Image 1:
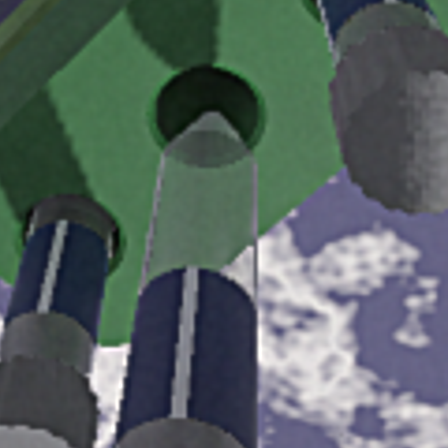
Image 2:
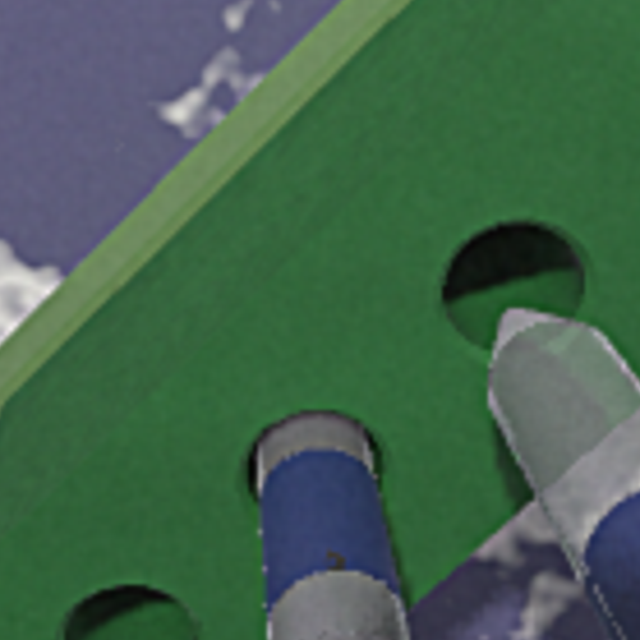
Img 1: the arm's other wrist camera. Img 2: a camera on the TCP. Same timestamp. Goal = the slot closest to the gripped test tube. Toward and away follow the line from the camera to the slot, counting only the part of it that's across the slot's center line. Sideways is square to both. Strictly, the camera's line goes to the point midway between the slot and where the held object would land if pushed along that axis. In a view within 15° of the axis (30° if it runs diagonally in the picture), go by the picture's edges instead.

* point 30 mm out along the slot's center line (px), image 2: (585, 427)
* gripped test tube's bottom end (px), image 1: (213, 121)
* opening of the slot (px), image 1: (206, 116)
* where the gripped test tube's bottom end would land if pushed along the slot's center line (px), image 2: (507, 305)
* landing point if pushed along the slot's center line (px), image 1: (212, 108)
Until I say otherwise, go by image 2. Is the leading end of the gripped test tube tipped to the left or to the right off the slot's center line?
left
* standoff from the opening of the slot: 4.3 mm
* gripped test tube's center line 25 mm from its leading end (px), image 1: (205, 213)
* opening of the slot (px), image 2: (516, 294)
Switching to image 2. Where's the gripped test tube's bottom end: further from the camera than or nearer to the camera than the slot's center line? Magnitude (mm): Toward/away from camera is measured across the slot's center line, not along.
1.0 mm further
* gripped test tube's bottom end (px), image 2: (515, 322)
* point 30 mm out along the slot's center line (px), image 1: (206, 221)
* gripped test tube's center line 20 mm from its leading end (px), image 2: (568, 406)
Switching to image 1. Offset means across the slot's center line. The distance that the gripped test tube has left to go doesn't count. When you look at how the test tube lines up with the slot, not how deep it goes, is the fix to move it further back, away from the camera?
Yes
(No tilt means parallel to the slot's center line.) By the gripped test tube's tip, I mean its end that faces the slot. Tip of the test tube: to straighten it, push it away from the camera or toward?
Away
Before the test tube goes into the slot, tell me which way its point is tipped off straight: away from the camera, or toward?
Toward
